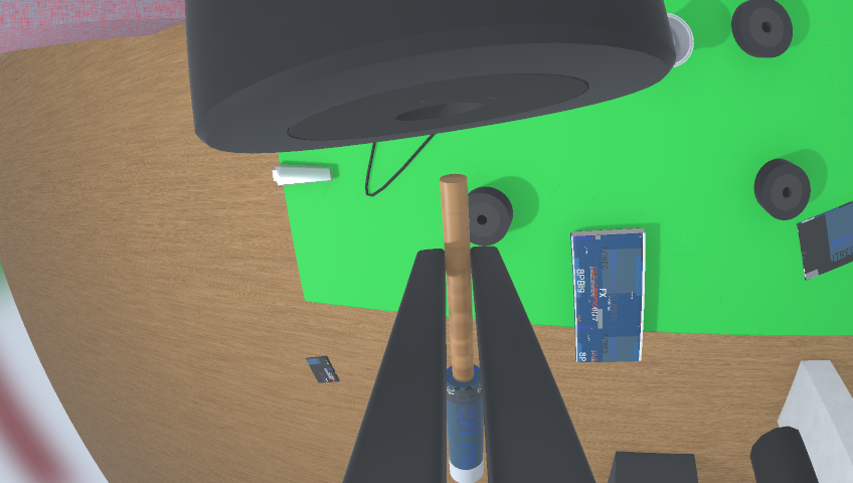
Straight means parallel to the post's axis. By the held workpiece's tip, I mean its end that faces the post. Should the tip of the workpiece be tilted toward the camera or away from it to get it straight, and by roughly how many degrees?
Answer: Away from the camera, 19.5°
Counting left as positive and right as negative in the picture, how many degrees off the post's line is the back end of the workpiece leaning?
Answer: 5.2°
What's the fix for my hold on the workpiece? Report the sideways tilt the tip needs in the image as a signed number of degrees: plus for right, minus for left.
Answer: -5.2°
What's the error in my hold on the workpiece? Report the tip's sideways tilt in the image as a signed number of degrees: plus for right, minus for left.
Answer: 5.2°
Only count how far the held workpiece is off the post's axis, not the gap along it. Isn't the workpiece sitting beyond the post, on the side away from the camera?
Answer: No
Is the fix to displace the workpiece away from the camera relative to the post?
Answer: Yes
